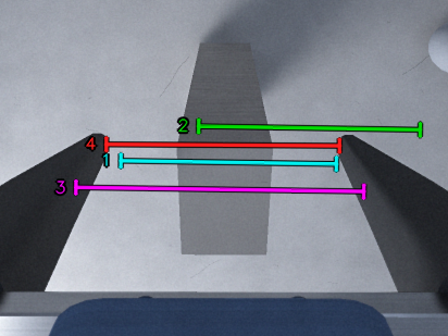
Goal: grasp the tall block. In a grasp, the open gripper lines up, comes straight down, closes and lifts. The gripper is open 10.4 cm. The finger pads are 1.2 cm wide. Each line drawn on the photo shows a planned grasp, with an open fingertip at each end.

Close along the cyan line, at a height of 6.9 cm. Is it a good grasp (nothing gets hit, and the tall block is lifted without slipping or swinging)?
Yes.
